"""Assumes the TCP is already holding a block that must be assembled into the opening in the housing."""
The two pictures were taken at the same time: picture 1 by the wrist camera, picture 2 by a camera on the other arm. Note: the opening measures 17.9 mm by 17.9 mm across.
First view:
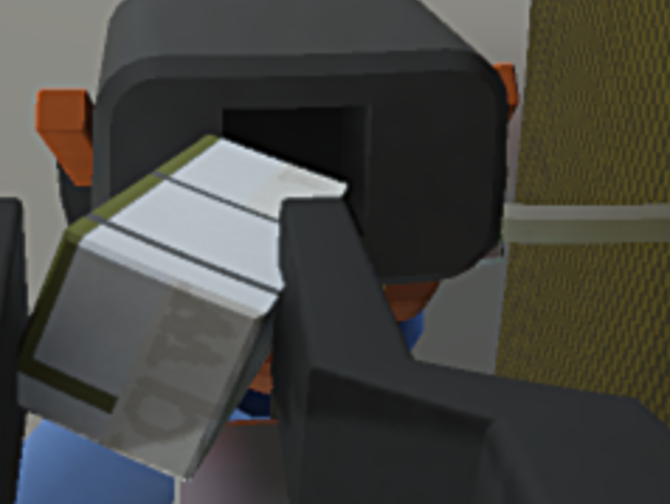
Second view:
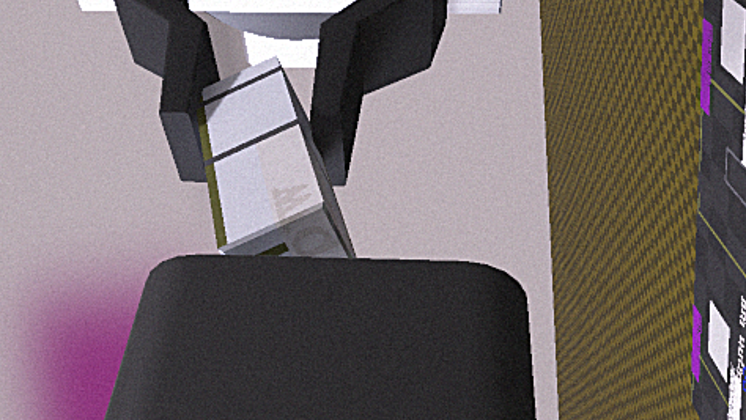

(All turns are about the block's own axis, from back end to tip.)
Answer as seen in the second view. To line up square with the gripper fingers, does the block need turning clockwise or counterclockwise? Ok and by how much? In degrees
clockwise, 20 degrees
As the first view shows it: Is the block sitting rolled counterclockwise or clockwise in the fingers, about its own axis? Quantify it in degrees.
clockwise, 20 degrees
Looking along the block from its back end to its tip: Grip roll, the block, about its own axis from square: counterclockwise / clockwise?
clockwise
